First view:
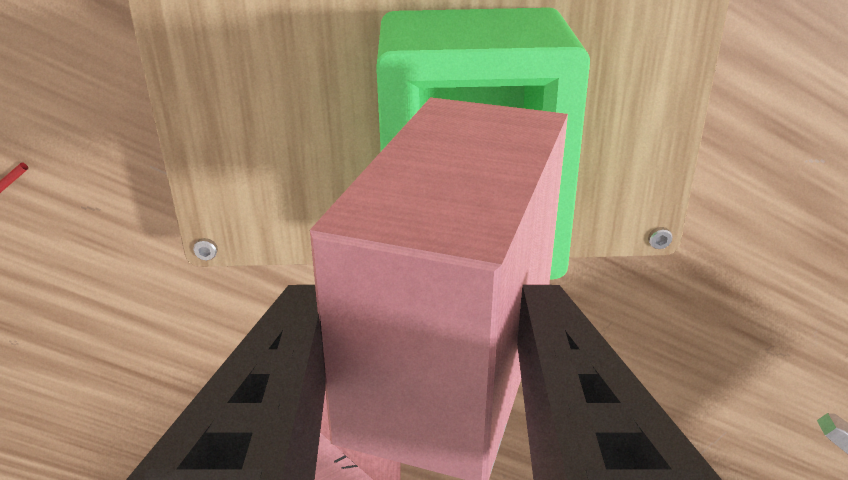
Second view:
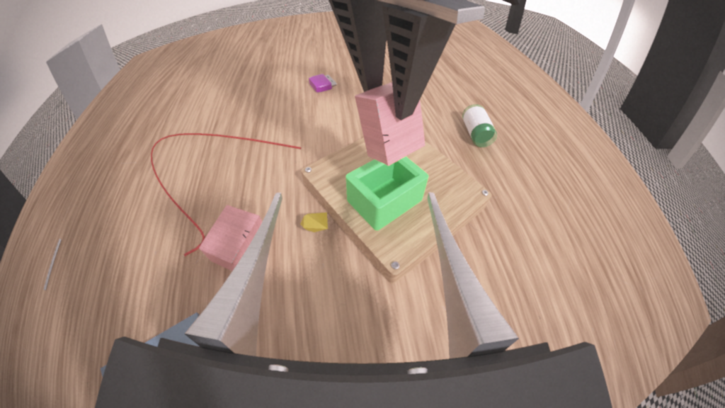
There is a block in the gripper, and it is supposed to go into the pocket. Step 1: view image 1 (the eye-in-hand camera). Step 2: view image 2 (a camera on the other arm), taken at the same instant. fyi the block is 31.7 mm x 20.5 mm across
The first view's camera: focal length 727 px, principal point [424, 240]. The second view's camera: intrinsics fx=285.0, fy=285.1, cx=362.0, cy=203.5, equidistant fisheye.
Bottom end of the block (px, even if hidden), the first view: [492, 199]
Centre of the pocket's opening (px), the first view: [480, 176]
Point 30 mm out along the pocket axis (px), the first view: [498, 267]
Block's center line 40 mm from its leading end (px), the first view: [407, 359]
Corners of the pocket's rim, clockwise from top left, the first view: [419, 92], [546, 89], [534, 251], [422, 253]
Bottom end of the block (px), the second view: [396, 151]
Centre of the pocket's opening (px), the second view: [387, 175]
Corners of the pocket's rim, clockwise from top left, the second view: [358, 176], [394, 156], [416, 174], [379, 196]
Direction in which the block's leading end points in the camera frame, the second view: [0.20, 0.78, 0.59]
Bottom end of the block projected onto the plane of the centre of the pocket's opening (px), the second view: [394, 171]
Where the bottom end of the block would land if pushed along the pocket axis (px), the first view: [482, 148]
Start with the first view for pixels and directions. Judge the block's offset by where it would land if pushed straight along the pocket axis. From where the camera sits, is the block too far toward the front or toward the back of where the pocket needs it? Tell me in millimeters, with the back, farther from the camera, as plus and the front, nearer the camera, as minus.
-5.5 mm
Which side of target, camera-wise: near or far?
Near.
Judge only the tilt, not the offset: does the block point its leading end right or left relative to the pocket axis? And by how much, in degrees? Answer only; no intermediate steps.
Right, 19°
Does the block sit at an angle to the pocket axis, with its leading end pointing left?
No
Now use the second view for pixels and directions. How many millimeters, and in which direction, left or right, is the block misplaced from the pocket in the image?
4.0 mm, right
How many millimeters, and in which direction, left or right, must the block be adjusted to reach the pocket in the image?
4.0 mm, left
